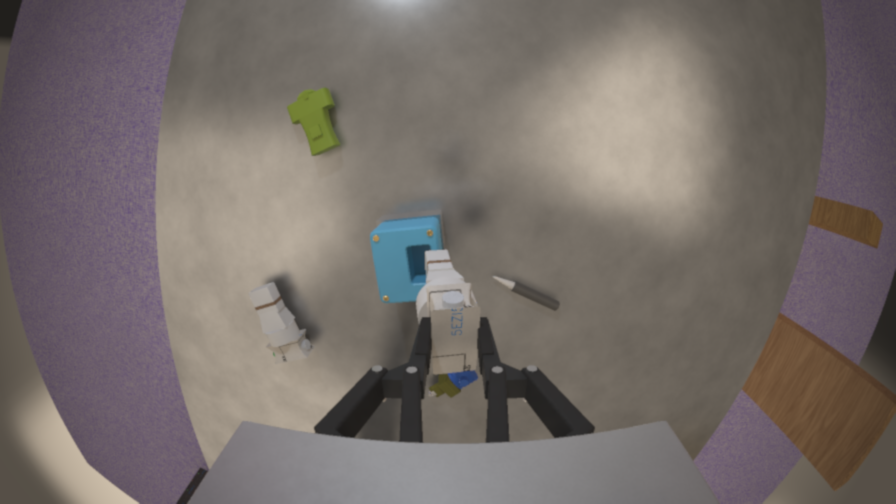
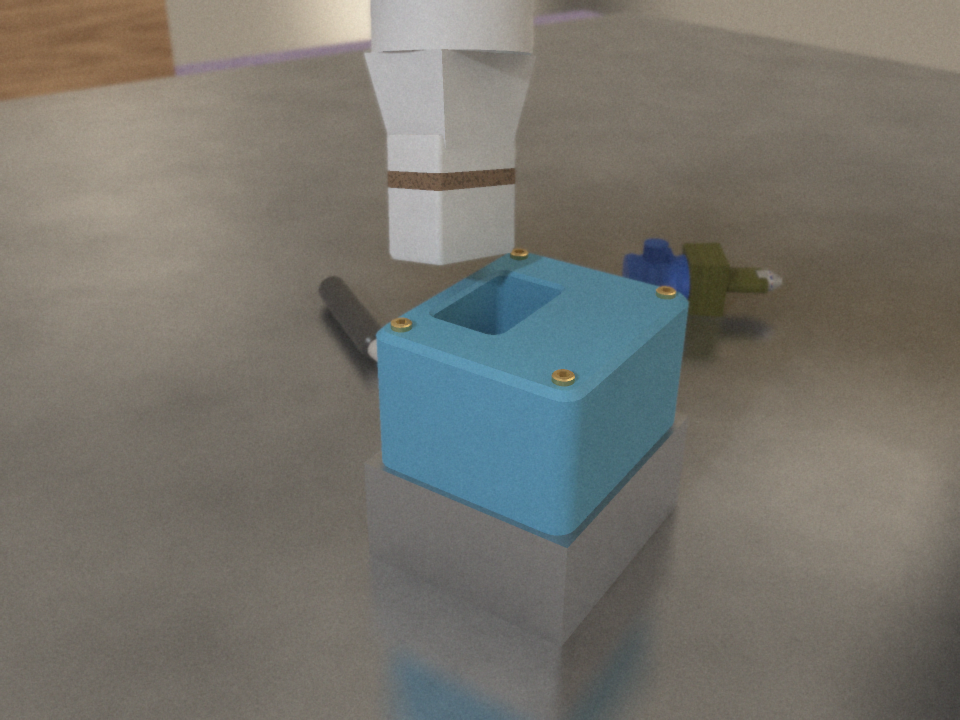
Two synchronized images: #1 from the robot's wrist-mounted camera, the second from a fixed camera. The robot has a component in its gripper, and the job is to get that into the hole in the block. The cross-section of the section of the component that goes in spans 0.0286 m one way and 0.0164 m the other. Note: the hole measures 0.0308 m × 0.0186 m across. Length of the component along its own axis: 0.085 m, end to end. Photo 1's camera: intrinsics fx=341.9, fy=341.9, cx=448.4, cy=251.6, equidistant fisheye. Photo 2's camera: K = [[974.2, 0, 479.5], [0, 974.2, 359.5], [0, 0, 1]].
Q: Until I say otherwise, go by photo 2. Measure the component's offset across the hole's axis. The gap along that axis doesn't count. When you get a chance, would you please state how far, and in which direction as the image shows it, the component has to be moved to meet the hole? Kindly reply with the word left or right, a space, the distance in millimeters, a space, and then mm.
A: right 11.0 mm
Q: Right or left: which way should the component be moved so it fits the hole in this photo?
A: right
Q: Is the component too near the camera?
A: No
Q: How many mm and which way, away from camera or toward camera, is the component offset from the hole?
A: 6.9 mm away from the camera.
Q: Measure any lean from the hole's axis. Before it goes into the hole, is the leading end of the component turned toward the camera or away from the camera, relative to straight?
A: toward
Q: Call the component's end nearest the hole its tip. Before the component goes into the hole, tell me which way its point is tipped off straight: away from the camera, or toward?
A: Toward
